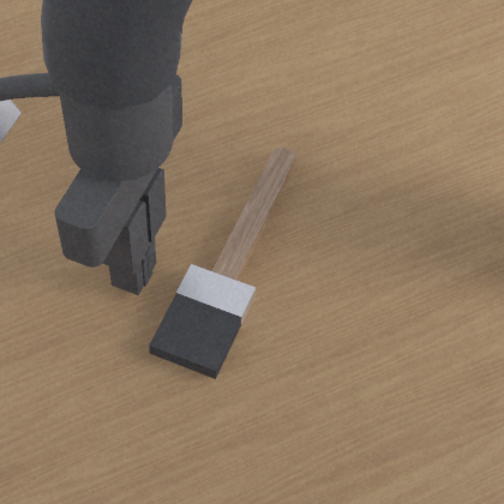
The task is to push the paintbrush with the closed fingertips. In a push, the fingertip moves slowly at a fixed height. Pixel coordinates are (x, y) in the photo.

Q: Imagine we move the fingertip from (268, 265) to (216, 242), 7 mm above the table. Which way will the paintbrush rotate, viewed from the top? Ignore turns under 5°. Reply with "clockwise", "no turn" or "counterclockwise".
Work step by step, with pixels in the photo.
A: In the photo, it goes mostly left.
The center of mass is at (225, 275).
The push's line passes above the center of mass.
Pushing left, above the center of mass, turns it counterclockwise.
Answer: counterclockwise
